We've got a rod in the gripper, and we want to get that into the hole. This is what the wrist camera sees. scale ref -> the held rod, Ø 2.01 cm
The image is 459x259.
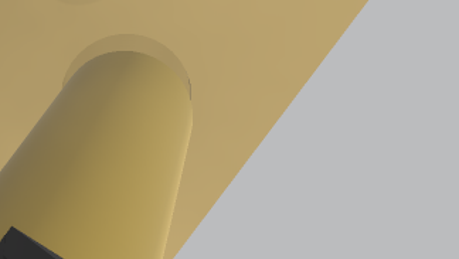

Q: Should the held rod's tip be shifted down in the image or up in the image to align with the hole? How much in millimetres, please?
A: Down, 0.2 mm

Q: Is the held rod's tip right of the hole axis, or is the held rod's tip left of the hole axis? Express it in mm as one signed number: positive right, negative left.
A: -0.5

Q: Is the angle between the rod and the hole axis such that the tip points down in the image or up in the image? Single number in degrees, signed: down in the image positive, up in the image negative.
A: -2

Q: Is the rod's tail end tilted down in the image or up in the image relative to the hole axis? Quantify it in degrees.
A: Down, 2 deg

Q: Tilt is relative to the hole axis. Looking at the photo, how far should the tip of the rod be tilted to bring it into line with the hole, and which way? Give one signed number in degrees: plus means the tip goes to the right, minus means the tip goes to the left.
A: -9°

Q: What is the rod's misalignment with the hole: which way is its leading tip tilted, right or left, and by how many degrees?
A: Right, 9 degrees
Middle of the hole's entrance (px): (125, 98)
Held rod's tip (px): (125, 116)
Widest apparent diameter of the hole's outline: 131 px
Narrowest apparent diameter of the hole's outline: 126 px
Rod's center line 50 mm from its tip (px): (69, 236)
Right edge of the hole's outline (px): (191, 99)
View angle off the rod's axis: 16 deg

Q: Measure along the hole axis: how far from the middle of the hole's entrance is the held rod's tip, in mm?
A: Hard to tell from nearly end-on: probably 10 to 29 mm. A look from the side would settle it.
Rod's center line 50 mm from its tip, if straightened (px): (141, 224)
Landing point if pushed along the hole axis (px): (122, 96)
